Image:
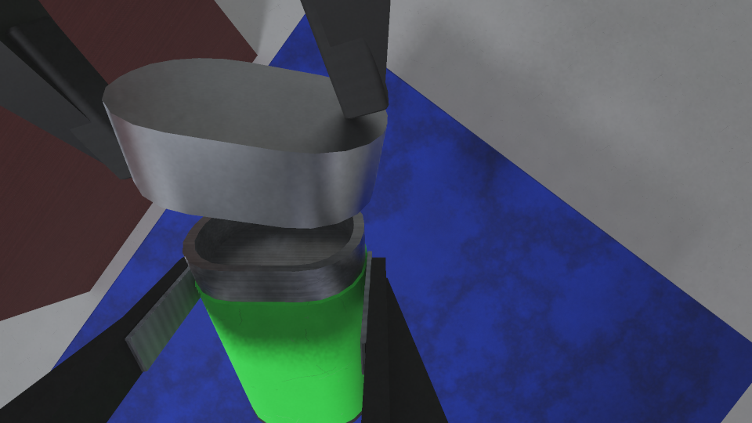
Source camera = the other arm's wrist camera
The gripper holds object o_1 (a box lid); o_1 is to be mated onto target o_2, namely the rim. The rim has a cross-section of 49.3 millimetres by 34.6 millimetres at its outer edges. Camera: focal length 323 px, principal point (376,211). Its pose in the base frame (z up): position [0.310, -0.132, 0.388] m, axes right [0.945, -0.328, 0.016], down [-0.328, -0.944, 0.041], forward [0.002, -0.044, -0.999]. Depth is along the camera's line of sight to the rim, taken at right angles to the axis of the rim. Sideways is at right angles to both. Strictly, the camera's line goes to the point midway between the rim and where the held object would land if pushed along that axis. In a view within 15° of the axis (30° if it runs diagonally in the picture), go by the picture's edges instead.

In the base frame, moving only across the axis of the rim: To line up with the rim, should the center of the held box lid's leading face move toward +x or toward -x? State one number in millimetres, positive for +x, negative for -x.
-0.8

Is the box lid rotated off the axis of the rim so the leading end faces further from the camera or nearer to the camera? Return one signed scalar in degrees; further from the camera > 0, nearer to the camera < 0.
+9

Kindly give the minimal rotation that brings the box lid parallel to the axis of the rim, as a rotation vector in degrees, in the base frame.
[-8, -3, 9]

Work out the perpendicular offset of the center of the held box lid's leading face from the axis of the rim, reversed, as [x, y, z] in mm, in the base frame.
[-0.8, 1.5, -1.8]

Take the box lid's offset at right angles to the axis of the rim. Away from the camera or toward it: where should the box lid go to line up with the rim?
Away from it

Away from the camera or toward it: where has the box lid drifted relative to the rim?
Toward it

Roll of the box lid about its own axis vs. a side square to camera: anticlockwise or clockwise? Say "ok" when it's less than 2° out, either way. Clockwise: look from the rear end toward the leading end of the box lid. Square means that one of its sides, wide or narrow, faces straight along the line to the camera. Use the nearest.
clockwise
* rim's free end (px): (277,227)
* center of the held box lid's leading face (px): (265,168)
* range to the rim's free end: 9.6 cm
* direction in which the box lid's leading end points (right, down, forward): [-0.16, 0.75, 0.64]
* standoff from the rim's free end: 19.8 mm
